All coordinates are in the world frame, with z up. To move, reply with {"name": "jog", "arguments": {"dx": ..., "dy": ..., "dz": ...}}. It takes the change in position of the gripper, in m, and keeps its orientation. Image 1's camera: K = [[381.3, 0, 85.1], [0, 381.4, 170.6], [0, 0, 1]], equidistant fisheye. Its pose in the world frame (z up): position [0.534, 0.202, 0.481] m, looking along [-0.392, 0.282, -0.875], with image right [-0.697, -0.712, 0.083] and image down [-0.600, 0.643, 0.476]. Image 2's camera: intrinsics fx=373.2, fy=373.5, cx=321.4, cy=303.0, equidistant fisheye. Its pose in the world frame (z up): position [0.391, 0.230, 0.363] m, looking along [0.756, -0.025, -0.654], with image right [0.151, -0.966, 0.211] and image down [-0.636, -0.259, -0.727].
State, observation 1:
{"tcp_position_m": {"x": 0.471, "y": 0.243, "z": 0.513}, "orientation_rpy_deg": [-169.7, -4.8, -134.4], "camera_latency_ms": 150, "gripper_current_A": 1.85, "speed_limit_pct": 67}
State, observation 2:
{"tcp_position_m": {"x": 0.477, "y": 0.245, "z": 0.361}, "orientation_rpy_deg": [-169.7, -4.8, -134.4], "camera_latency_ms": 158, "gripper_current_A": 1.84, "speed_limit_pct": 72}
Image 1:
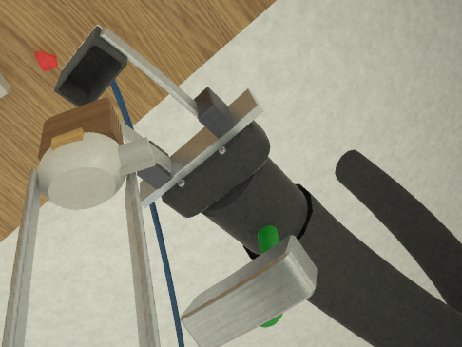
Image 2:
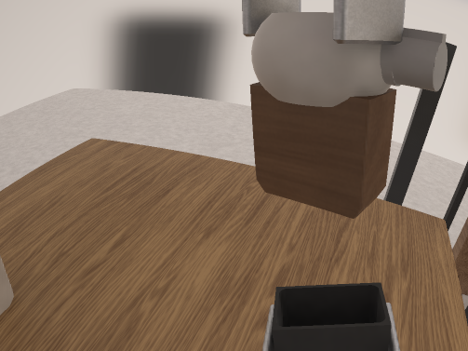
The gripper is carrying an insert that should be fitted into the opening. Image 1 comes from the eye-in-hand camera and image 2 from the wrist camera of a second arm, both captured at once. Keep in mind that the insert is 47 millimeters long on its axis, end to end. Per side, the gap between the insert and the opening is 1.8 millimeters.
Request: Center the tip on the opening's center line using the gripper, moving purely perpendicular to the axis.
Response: {"name": "jog", "arguments": {"dx": 0.002, "dy": -0.002, "dz": 0.000}}

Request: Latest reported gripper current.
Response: 1.84 A

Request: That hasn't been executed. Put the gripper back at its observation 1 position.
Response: {"name": "jog", "arguments": {"dx": -0.006, "dy": -0.002, "dz": 0.152}}
